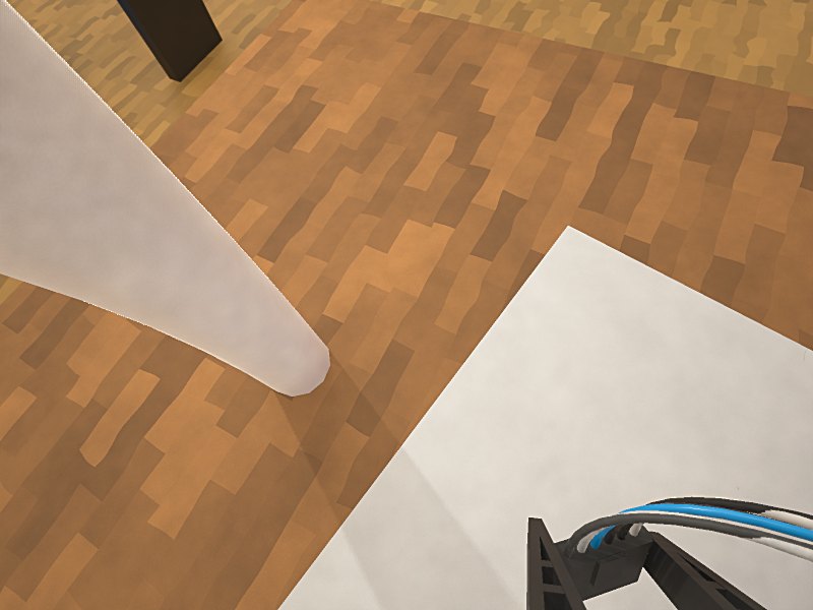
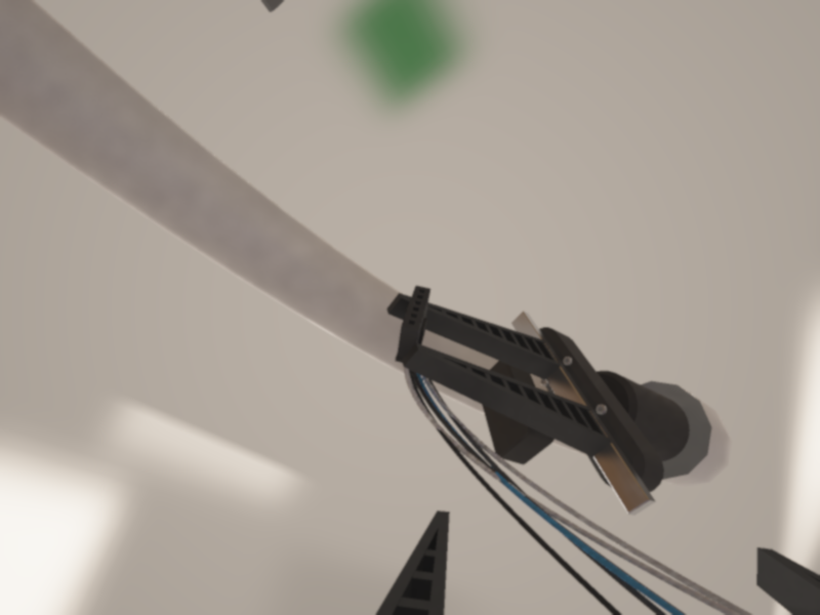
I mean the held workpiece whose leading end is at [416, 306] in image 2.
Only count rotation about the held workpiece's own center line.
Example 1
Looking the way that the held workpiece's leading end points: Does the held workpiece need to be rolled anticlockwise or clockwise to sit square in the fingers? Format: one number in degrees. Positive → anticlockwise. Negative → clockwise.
-25

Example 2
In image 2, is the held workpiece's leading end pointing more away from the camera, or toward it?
toward

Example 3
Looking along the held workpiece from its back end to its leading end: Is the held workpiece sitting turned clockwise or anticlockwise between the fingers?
anticlockwise

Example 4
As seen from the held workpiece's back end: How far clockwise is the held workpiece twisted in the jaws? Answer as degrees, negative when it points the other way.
-25

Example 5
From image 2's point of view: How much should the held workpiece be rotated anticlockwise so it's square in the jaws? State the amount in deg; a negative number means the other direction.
25
